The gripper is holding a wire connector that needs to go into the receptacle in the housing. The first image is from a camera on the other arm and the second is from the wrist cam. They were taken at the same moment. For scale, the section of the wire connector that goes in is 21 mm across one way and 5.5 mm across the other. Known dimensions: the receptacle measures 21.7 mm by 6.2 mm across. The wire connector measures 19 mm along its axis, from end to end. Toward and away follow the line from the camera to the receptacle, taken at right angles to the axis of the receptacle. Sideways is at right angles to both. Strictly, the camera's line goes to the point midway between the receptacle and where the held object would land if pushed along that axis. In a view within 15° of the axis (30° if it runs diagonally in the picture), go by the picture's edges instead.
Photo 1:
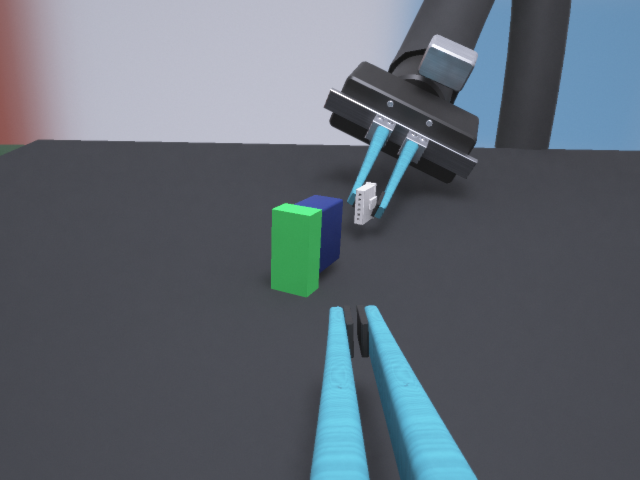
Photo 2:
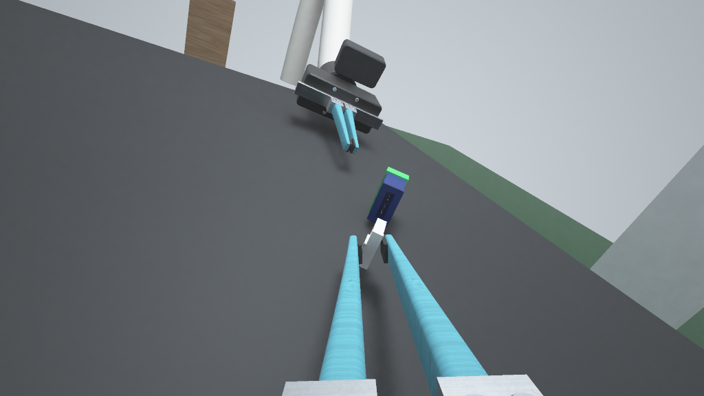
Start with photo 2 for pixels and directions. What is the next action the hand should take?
It's lined up and straight, so guide it straight in.

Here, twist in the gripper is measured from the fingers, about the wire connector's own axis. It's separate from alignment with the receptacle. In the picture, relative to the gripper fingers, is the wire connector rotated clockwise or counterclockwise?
It's rotated clockwise.

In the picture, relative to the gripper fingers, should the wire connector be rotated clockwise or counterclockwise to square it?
It should be rotated counterclockwise.

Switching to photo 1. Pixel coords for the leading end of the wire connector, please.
(359, 207)

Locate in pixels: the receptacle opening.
(326, 226)

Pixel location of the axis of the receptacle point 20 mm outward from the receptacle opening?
(342, 217)

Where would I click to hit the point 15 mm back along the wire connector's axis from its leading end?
(368, 201)

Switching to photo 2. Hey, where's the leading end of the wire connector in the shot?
(375, 234)

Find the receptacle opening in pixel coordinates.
(384, 205)

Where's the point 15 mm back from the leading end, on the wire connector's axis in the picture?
(370, 247)

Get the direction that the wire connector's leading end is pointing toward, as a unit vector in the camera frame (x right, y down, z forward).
[0.23, -0.33, 0.92]

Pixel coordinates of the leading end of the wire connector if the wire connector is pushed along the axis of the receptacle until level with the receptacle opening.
(384, 205)

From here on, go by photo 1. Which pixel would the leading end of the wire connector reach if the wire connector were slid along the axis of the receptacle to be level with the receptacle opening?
(326, 227)
